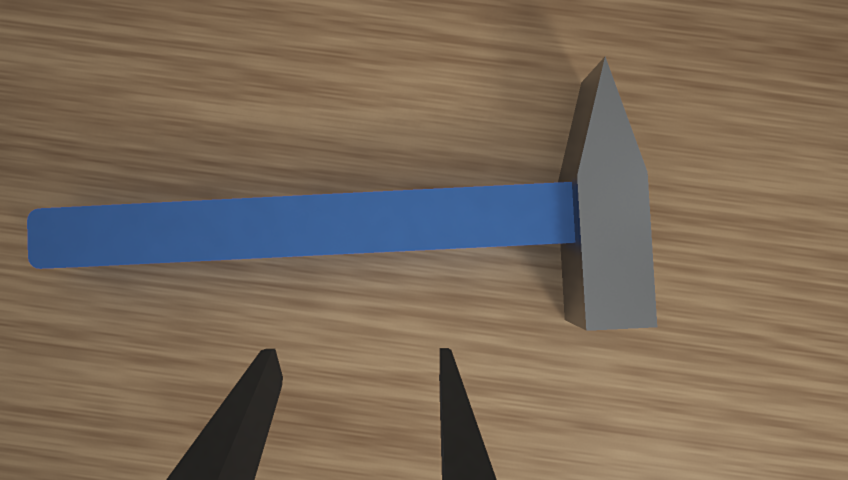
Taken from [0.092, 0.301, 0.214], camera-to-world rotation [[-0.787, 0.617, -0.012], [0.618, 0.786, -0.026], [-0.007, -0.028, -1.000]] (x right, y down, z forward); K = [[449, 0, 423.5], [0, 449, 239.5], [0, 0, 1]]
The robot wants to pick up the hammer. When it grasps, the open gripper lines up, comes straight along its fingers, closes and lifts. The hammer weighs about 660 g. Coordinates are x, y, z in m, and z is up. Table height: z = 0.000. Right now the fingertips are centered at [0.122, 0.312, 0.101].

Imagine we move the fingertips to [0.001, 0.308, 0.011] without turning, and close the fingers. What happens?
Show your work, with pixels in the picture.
Open fingertips: [549, 139] and [638, 139]
Their height above the table: 0.011 m
Way in: clear.
The fingers overlap it by 0.027 m from their tips.
Width at the pads: 0.028 m
Once gripped, the pads press on it head-on.
Weight: about 660 g
Center of mass: [565, 221]
The pads can hold that.
Answer: It's held firmly, and lifts cleanly.

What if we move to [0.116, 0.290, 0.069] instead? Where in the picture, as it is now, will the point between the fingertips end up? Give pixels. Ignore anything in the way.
[348, 271]

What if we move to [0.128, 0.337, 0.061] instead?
[409, 401]
